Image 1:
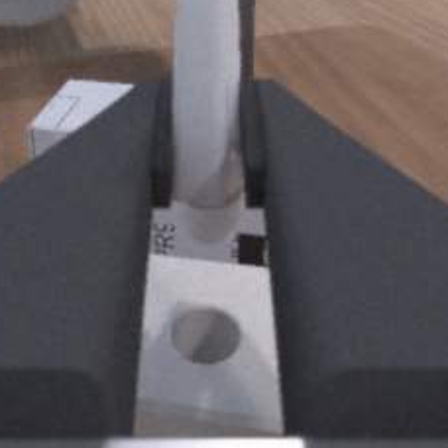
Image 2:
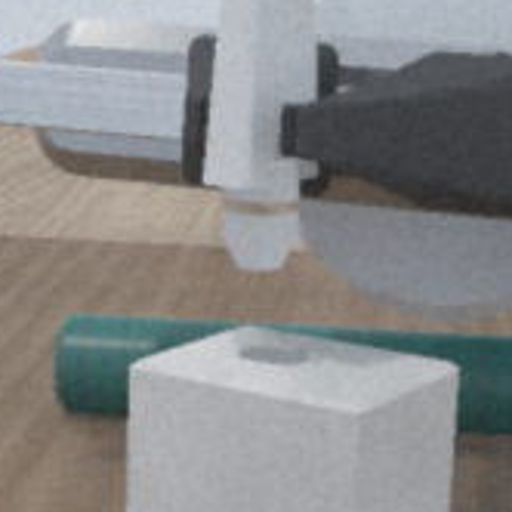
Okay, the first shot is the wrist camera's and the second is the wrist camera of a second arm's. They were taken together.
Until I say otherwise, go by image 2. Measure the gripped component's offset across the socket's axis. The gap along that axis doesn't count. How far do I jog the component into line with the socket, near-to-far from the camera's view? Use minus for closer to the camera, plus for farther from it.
+5.0 mm
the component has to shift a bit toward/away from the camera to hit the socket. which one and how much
away, 5.0 mm
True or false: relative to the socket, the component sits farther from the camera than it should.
False
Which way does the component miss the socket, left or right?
left
